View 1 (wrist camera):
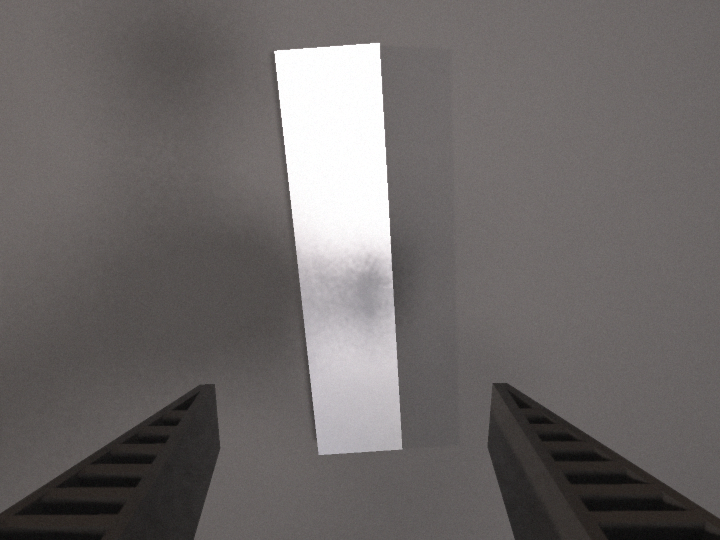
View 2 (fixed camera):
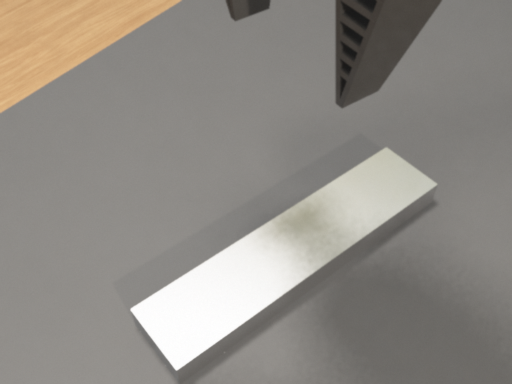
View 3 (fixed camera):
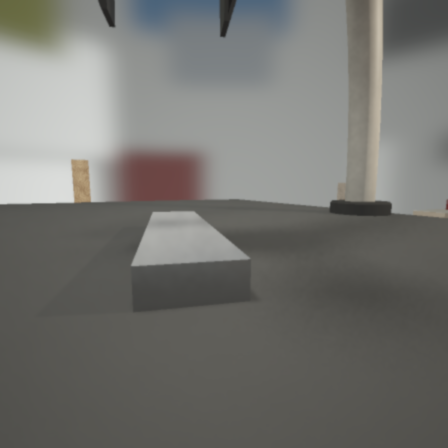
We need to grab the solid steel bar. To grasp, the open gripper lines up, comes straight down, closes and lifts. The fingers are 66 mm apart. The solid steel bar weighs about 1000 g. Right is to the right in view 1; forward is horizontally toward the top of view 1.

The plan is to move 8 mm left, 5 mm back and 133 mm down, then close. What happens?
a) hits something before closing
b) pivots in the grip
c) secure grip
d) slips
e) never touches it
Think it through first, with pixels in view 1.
Open fingertips: [264, 268] and [407, 268]
Their height above the table: 8 mm
Way in: clear.
The fingers overlap it by 9 mm from their tips.
Width at the pads: 42 mm
Once gripped, the pads press on it head-on.
Weight: about 1000 g
Center of mass: [345, 266], 1 mm horizontally from the middle of where it's gripped
The pads can hold that.
Answer: c

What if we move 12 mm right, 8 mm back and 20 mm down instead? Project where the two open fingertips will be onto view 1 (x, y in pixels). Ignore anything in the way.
[280, 401] and [516, 400]

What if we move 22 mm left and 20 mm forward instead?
[113, 341] and [399, 340]
